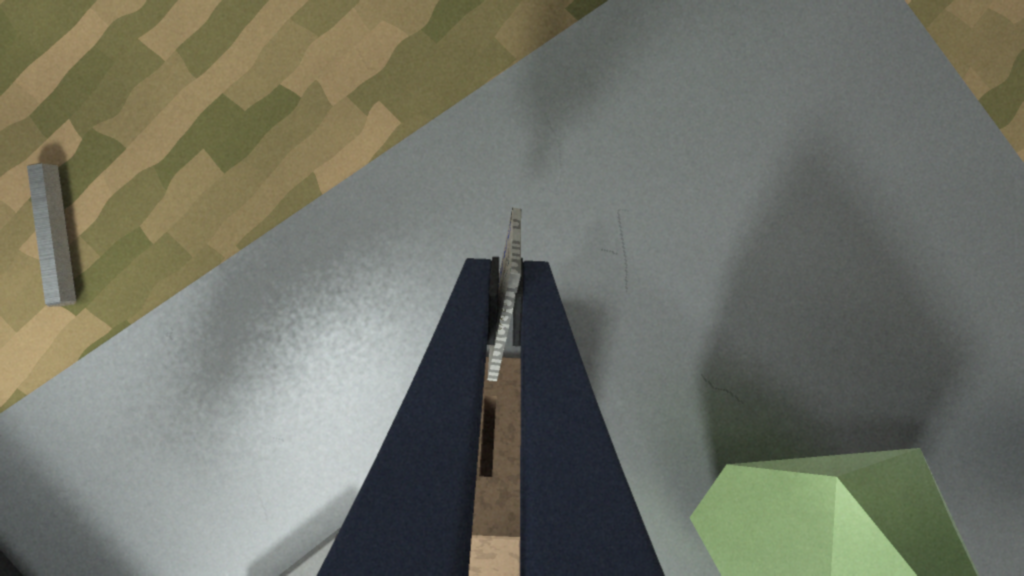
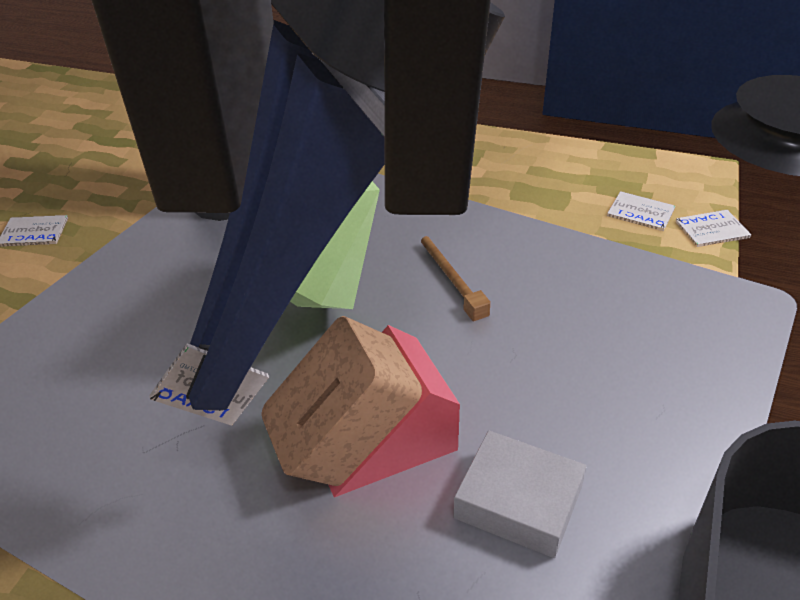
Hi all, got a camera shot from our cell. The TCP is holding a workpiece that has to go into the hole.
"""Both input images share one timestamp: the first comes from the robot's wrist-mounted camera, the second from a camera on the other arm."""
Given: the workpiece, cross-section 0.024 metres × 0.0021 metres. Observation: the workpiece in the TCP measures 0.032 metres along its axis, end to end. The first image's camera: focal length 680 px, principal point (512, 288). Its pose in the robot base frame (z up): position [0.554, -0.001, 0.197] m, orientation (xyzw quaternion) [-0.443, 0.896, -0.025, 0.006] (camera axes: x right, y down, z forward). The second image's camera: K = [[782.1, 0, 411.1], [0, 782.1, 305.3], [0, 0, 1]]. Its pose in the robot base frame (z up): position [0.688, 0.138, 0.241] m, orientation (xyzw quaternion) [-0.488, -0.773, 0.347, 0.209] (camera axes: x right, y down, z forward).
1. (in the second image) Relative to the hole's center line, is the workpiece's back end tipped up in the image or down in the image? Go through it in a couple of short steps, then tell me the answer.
Leading end at (250, 400)
30 mm back along its center line: (173, 373)
If it were straight, that would be at (177, 377)
The difference has a component of 3.1 px up in the image
At about 3.09 px/mm, that's 3.1 / 3.09 = 1.0 mm
Its back end leans asin(1.0 / 30) = 2° that way, so its leading end points down in the image
=> up
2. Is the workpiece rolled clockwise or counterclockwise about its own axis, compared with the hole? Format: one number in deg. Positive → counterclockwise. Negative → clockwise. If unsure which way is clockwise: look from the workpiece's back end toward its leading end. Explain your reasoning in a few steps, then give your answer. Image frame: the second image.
Across its leading end, its midline runs from (231, 423) to (268, 375)
Matched to the hole, that would run from (231, 423) to (268, 375)
So it's rolled about 0°
=> 0
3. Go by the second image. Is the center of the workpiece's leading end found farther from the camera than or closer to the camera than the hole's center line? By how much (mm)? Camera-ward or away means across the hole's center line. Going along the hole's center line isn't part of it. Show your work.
The second image: leading end at (250, 400), hole at (317, 403)
The first image: leading end at (494, 344), hole at (488, 434)
Let g be the gap along the axis, d the offset away from the second image's camera, and s the offset downward in the second image
s ≈ 6.1 mm
In the second image it looks 23.0 mm out along the axis: 0.77 g + 0.64 d - 0.01 s = 23.0
In the first image it looks 0.9 mm across the axis (right is positive): 0.84 d - 0.54 s = 0.9
Solving: g = 25.8 mm, d = 5.0 mm
=> 5.0 mm farther
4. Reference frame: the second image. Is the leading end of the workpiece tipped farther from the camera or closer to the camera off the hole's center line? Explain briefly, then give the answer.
If it were straight, the workpiece would be seen about 55° from end-on
It's seen about 63° from end-on
Its back end leans 63 - 55 = 8° farther from the camera, so its leading end points closer to the camera
=> closer
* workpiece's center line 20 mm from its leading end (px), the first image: (507, 281)
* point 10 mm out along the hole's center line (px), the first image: (488, 410)
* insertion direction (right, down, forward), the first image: [-0.04, 0.74, 0.67]
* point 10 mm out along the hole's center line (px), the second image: (297, 397)
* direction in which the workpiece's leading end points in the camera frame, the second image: [0.73, 0.36, 0.58]
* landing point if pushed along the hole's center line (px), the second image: (304, 416)
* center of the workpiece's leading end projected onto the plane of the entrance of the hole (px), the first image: (492, 410)
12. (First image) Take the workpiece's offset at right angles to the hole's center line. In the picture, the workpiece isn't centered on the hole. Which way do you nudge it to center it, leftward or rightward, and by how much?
Leftward, 0.9 mm
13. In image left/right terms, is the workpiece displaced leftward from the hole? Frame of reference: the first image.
No
